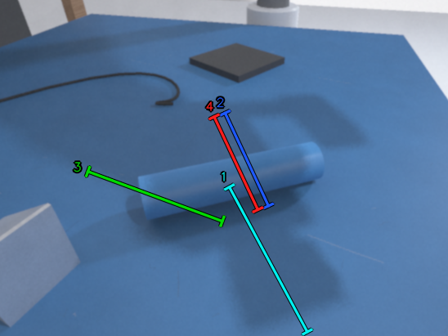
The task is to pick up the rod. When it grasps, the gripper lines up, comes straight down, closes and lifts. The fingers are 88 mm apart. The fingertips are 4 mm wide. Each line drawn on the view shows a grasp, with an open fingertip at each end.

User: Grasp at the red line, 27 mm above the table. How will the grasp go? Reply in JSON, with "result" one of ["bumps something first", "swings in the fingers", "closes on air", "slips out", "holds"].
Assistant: {"result": "closes on air"}
